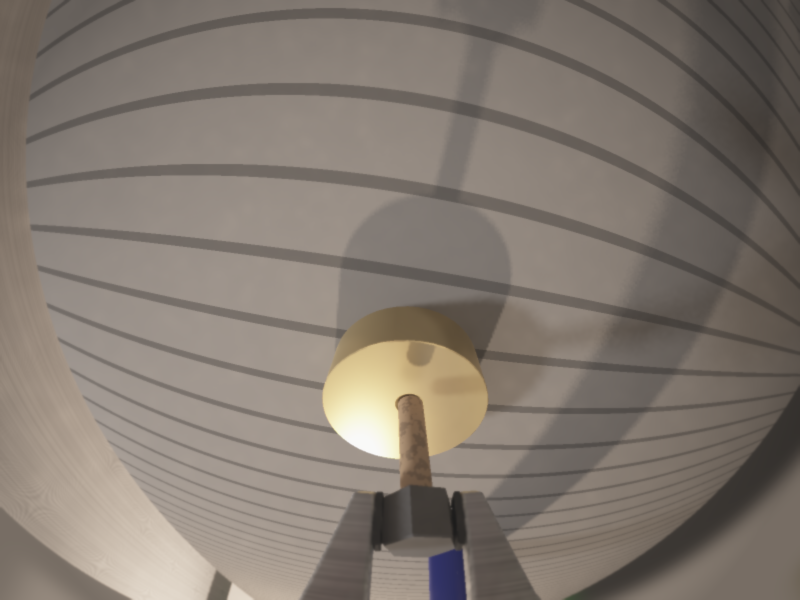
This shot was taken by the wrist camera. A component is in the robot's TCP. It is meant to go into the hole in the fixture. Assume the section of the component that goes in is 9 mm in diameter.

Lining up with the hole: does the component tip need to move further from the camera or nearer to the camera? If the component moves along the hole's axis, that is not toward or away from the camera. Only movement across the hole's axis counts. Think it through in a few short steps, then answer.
Leading end at (410, 404), hole at (409, 404)
Gap along the axis ≈ 8.8 mm
Pushed straight in, it lands at (410, 388)
Its miss has a component of 15.7 px nearer to the camera
Scale that way ≈ 1.88 px/mm
Offset = 15.7 / 1.88 = 8.4 mm
Answer: Further
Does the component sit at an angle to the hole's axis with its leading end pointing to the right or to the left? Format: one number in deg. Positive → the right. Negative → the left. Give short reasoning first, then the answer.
Leading end at (410, 404)
50 mm back along its center line: (420, 537)
If it were straight, that would be at (411, 537)
The difference has a component of 9.1 px to the right
At about 4.08 px/mm, that's 9.1 / 4.08 = 2.2 mm
Its rear end leans asin(2.2 / 50) = 3° that way, so its leading end points to the left
Answer: -3
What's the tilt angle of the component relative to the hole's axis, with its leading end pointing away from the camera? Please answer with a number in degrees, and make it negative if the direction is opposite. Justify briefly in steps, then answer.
If it were straight, the component would be seen about 44° from end-on
It's seen about 44° from end-on
Its rear end leans 44 - 44 = 0°
Answer: 0
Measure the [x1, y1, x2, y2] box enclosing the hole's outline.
[397, 395, 421, 412]
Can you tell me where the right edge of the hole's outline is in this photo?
(421, 404)
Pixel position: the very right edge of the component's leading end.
(423, 404)
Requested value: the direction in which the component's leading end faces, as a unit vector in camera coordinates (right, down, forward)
[-0.02, -0.42, 0.91]
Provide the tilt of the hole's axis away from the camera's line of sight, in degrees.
44°
